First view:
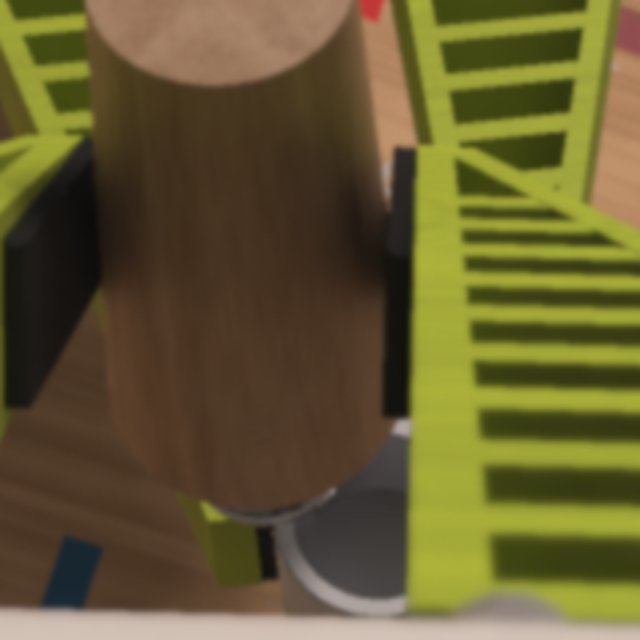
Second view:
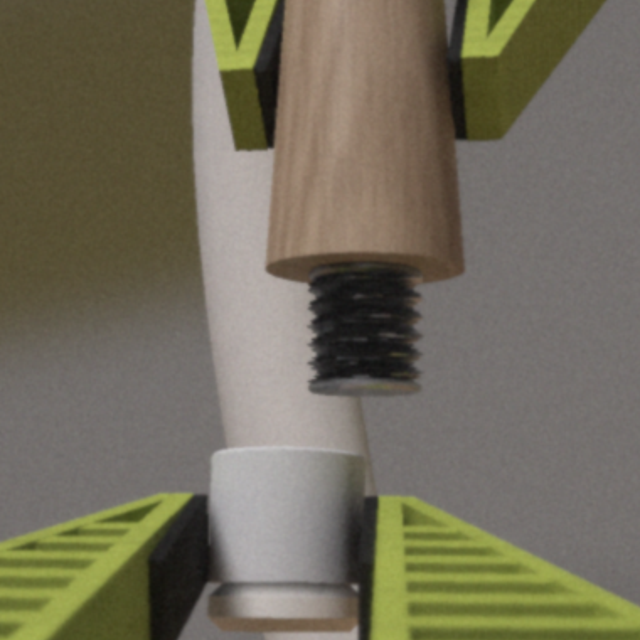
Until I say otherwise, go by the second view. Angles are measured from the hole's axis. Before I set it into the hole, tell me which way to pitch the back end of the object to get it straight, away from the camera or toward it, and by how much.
Away from the camera by 5°
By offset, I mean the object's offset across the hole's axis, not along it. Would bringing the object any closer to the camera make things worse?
Yes
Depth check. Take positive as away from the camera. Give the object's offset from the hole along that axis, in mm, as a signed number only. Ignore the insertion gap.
-5.0
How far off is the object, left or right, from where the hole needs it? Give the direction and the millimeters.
10.2 mm right
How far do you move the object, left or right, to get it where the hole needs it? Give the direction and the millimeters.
10.2 mm left
